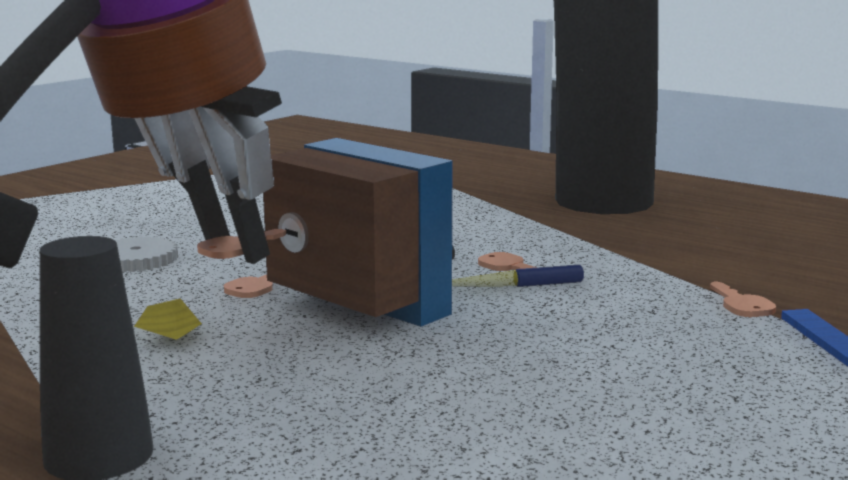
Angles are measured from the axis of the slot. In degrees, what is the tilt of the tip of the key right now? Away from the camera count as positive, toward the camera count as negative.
-2°
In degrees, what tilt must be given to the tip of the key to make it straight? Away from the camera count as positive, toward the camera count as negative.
+2°
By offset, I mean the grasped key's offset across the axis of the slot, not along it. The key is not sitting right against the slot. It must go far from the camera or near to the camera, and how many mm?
Near to the camera, by 3.3 mm.
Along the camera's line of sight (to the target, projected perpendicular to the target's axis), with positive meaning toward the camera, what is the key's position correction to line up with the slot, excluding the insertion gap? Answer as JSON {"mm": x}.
{"mm": 3.3}
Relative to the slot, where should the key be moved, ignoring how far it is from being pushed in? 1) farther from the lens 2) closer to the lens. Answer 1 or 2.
2
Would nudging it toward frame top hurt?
Yes
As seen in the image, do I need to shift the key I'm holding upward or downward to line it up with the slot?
downward
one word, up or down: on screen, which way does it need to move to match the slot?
down
